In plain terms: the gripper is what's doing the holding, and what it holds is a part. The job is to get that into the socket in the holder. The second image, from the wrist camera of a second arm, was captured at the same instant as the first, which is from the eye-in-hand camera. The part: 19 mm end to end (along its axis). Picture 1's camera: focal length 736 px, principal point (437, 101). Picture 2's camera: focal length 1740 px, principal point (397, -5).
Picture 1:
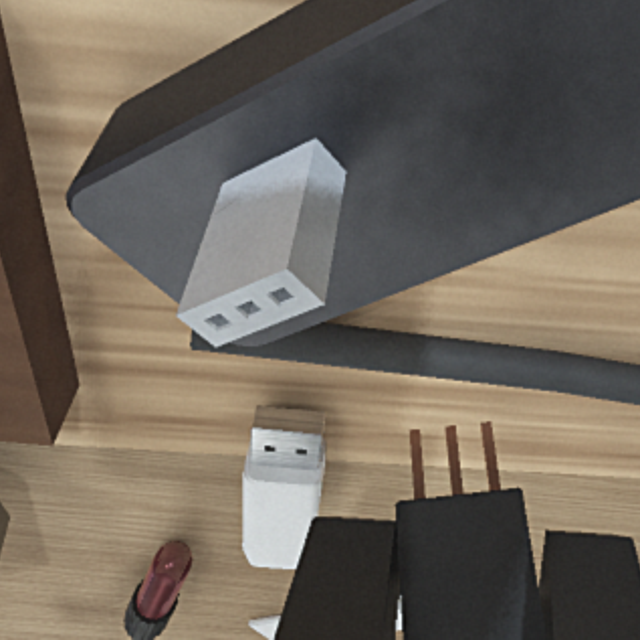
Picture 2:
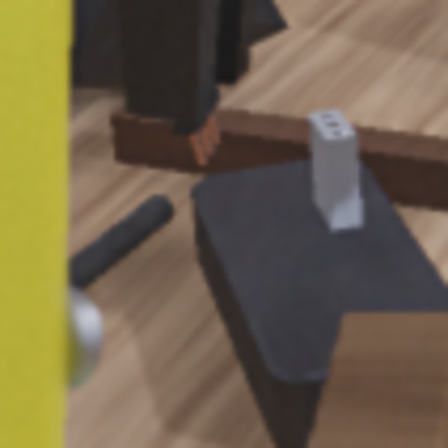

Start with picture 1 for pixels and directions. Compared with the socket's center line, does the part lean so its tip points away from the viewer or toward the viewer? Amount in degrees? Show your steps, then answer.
If it were straight, the part would be seen about 60° from end-on
It's seen about 71° from end-on
Its tail end leans 71 - 60 = 11° away from the viewer, so its tip points toward the viewer
Answer: 11 deg toward

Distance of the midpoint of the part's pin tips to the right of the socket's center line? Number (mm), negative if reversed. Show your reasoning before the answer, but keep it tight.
Tip at (450, 427), socket at (249, 310)
Gap along the axis ≈ 1.6 mm
Pushed straight in, it lands at (450, 412)
Its miss has a component of 210.0 px to the right
Scale that way ≈ 10.72 px/mm
Offset = 210.0 / 10.72 = 19.6 mm
Answer: 19.6

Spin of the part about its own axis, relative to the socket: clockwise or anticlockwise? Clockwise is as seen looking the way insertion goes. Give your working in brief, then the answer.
Across its tip, its midline runs from (409, 431) to (490, 423)
Matched to the socket, that would run from (415, 438) to (486, 416)
So it's rolled about 30° clockwise
Answer: clockwise

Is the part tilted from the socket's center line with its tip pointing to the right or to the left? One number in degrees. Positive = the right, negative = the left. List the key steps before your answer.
Tip at (450, 427)
10 mm back along its center line: (463, 543)
If it were straight, that would be at (450, 536)
The difference has a component of 15.1 px to the right
At about 11.26 px/mm, that's 15.1 / 11.26 = 1.3 mm
Its tail end leans asin(1.3 / 10) = 7° that way, so its tip points to the left
Answer: -7

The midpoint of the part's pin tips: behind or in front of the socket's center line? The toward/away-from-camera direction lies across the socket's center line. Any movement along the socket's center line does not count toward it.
behind
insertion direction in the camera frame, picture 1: [0.01, -0.60, 0.80]
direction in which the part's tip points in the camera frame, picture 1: [-0.10, -0.73, 0.67]
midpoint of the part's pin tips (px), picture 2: (210, 152)
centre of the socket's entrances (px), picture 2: (332, 124)
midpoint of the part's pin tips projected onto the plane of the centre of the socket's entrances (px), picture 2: (211, 161)
